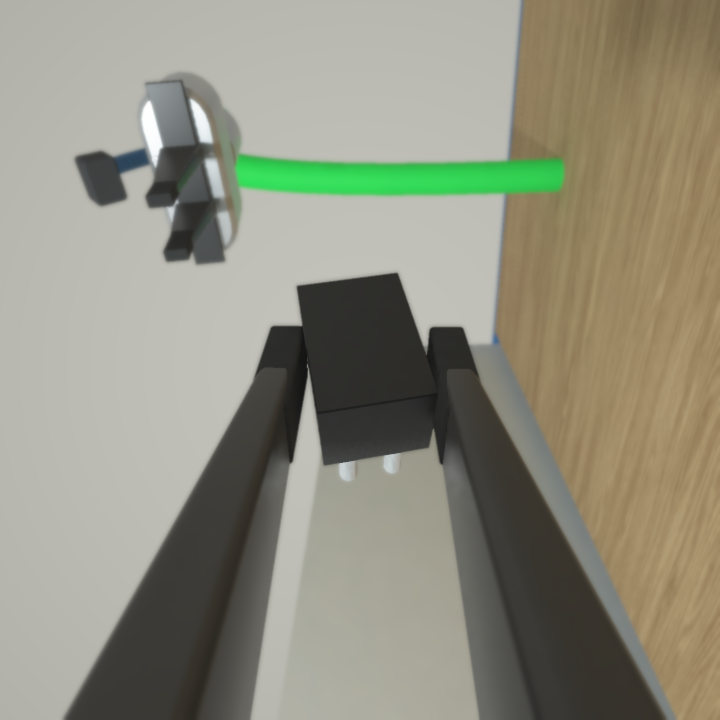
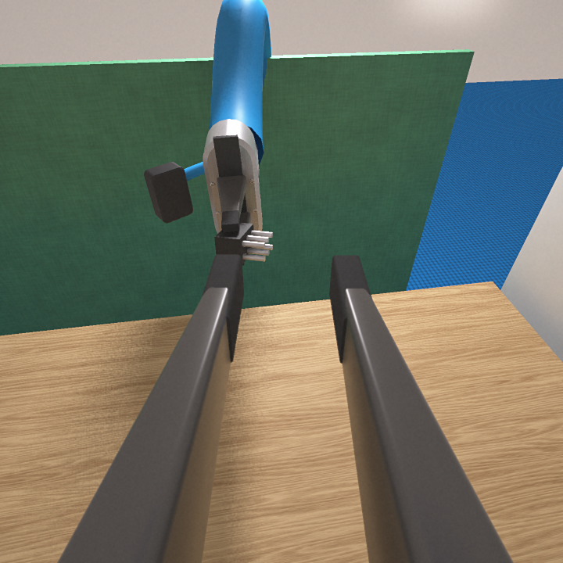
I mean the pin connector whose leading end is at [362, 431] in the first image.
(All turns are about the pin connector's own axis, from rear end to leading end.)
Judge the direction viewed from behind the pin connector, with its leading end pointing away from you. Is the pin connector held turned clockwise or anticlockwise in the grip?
Anticlockwise
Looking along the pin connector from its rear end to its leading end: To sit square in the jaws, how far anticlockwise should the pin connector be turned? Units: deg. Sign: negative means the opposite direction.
-11
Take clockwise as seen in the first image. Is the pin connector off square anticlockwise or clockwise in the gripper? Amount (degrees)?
11° anticlockwise
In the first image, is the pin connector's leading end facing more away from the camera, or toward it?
Away
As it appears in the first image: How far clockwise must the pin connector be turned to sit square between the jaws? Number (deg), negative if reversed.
11
